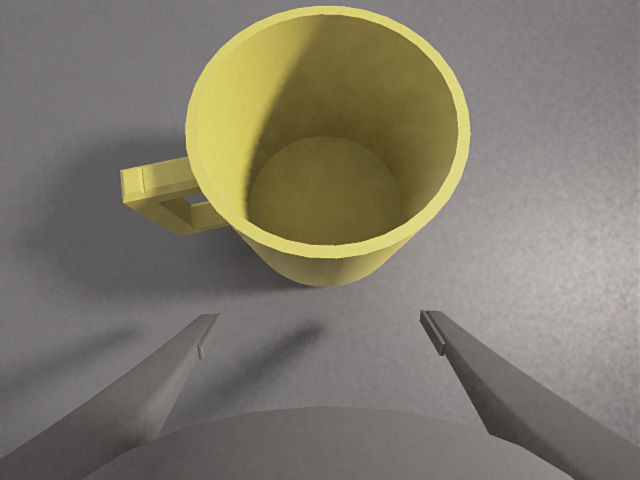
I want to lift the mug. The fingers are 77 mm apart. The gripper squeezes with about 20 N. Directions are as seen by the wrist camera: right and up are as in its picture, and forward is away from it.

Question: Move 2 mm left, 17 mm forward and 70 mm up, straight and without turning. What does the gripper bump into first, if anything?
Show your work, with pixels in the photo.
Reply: Path of the gripper's tip: [321, 316] to [316, 148]
Height above the table: 36 mm to 36 mm
After 33 mm, a finger hits the mug at [412, 229].
Answer: The mug
